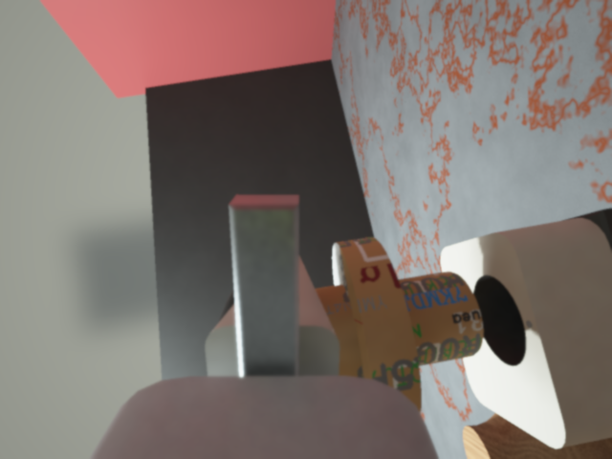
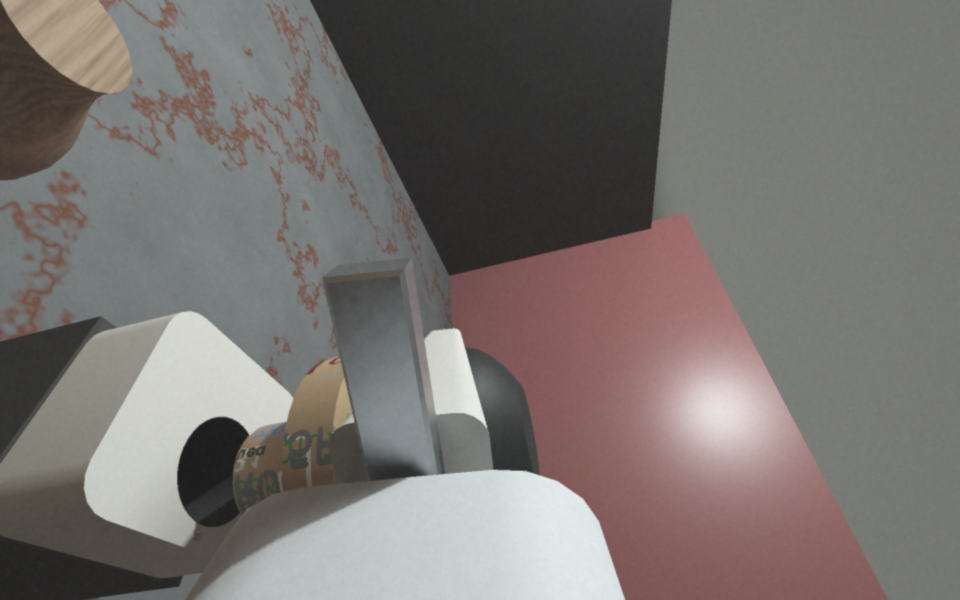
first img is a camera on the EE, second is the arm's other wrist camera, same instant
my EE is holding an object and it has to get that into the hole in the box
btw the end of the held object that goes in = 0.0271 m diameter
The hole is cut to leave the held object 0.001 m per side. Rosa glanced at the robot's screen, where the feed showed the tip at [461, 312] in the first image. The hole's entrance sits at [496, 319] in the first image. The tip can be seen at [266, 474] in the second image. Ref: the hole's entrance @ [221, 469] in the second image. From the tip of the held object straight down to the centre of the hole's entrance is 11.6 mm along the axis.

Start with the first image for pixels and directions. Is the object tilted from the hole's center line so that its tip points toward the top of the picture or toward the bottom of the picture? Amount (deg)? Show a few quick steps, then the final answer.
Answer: Tip at [461, 312]
30 mm back along its center line: [370, 328]
If it were straight, that would be at [370, 329]
The difference has a component of 0.9 px toward the top of the picture
At about 3.28 px/mm, that's 0.9 / 3.28 = 0.3 mm
Its back end leans asin(0.3 / 30) = 1° that way, so its tip points toward the bottom of the picture
Final answer: 1 deg down
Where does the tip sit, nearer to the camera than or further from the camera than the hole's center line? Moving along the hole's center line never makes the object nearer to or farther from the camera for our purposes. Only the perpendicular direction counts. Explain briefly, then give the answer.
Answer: The first image: tip at [461, 312], hole at [496, 319]
The second image: tip at [266, 474], hole at [221, 469]
Let g be the gap along the axis, d the offset away from the first image's camera, and s the offset downward in the first image
s ≈ -4.2 mm
In the first image it looks 9.3 mm out along the axis: 0.89 g + 0.45 d + 0.01 s = 9.3
In the second image it looks 3.7 mm across the axis (down is positive): -0.94 d - 0.34 s = 3.7
Solving: g = 11.7 mm, d = -2.4 mm
Final answer: Nearer
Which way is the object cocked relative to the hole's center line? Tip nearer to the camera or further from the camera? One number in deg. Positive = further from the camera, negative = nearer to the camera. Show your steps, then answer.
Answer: If it were straight, the object would be seen about 68° from end-on
It's seen about 67° from end-on
Its back end leans 68 - 67 = 1° nearer to the camera, so its tip points further from the camera
Final answer: 1
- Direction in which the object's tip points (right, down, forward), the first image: [0.99, -0.16, 0.05]
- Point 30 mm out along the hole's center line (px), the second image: [318, 451]
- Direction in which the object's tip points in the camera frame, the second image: [-0.97, 0.20, 0.15]
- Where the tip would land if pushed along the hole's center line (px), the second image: [229, 481]
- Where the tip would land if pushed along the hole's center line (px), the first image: [495, 305]
